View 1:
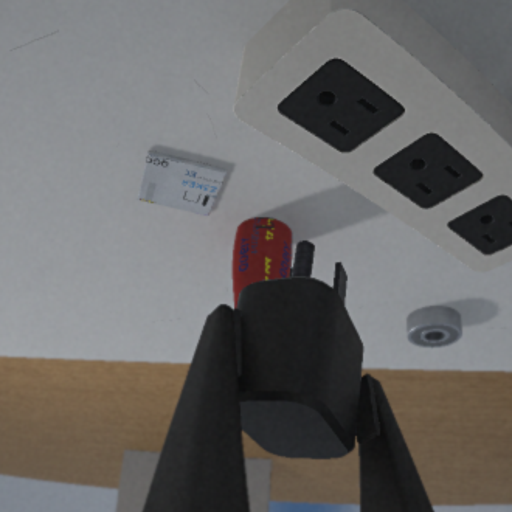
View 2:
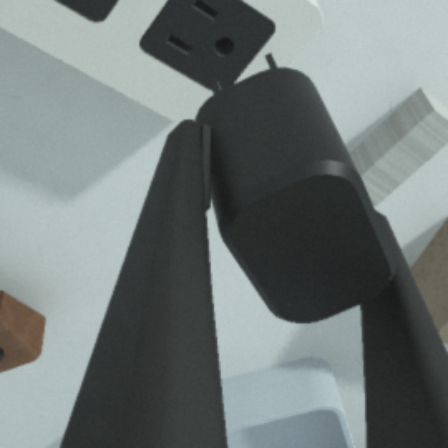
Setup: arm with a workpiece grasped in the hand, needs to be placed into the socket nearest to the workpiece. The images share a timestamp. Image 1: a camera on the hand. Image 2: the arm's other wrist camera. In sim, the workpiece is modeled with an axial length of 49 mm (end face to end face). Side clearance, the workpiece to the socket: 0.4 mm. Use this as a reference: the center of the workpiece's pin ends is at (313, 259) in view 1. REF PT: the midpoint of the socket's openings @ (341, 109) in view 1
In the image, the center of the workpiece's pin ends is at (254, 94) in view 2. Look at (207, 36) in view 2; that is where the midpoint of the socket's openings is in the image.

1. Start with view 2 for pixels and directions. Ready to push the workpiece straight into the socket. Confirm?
No. Tilt the workpiece's rear end 4.0 degrees left and 4.0 degrees to the near side, pivoting on its tip. Roll it 29.7 degrees counterclockwise, as seen from its rear end. Move the workpiece 8.2 mm left and 8.6 mm to the far side. Then guide it straight in.
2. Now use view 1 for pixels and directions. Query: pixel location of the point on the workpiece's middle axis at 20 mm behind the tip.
(304, 323)
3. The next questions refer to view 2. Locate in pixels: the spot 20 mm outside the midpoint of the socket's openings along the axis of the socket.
(213, 71)
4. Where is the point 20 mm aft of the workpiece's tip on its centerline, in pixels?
(275, 151)
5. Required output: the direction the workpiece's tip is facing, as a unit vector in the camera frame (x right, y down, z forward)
[-0.19, -0.63, 0.75]
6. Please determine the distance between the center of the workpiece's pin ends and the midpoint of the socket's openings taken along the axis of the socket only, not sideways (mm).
49.2
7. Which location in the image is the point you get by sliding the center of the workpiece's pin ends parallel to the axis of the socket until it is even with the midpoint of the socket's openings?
(230, 2)
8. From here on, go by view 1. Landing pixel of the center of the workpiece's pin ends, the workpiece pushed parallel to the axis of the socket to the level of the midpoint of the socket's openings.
(316, 130)
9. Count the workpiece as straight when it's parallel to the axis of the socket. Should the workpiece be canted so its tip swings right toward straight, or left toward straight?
Left
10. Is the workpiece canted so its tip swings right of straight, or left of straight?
Right
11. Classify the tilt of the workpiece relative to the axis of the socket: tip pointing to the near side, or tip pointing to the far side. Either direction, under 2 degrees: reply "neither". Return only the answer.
Far side
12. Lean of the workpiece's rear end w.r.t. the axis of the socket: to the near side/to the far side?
Near side
